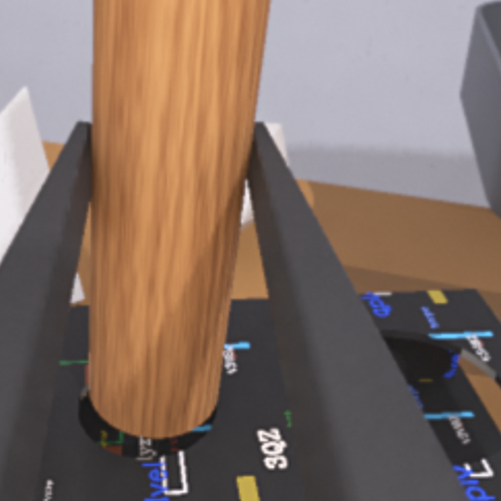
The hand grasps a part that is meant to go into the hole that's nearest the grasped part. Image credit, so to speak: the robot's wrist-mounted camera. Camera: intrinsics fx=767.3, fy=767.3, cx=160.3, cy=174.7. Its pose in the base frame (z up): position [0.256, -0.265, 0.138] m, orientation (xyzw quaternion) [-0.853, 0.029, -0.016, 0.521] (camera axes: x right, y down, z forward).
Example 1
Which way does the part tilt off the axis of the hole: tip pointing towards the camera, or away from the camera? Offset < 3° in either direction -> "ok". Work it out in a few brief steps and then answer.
Tip at (153, 392)
50 mm back along its center line: (168, 178)
If it were straight, that would be at (150, 167)
The difference has a component of 9.8 px towards the camera
At about 2.72 px/mm, that's 9.8 / 2.72 = 3.6 mm
Its top leans asin(3.6 / 50) = 4° that way, so its tip points away from the camera
Final answer: away
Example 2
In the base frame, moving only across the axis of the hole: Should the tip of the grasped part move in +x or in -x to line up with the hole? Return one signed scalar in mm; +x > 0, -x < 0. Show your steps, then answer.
Move right ≈ -1.3 mm, along [1.00, -0.04, 0.00]
Move away from the camera ≈ 0.7 mm, along [0.04, 1.00, 0.00]
x: -1.3 × 1.0 + 0.7 × 0.04 = -1.3 mm
Final answer: -1.3
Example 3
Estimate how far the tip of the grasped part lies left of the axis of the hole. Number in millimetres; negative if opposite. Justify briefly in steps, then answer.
Tip at (153, 392), hole at (147, 404)
Gap along the axis ≈ 3.6 mm
Pushed straight in, it lands at (153, 406)
Its miss has a component of 6.3 px right
Scale that way ≈ 4.97 px/mm
Offset = 6.3 / 4.97 = 1.3 mm
Final answer: -1.3
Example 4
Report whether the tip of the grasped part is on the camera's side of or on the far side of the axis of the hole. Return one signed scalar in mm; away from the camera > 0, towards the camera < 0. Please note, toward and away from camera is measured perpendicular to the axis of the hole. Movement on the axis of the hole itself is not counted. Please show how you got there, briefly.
Tip at (153, 392), hole at (147, 404)
Gap along the axis ≈ 3.6 mm
Pushed straight in, it lands at (153, 406)
Its miss has a component of 2.4 px towards the camera
Scale that way ≈ 3.6 px/mm
Offset = 2.4 / 3.6 = 0.7 mm
Final answer: -0.7
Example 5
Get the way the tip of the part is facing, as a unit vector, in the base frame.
[-0.05, 0.07, -1.00]
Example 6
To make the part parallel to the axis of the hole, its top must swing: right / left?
left
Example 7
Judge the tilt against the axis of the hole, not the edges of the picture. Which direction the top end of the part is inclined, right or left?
It is inclined to the right.
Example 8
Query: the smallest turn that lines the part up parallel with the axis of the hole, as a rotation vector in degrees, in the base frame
[-4, -3, 0]
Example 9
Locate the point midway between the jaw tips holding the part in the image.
(170, 150)
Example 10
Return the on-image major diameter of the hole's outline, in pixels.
139 px
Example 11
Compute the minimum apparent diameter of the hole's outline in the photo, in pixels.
100 px
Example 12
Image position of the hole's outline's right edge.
(216, 402)
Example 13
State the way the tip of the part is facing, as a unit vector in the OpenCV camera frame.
[-0.06, 0.85, 0.52]
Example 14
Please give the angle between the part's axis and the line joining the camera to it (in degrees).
43°
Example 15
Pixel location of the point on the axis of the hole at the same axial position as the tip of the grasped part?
(146, 390)
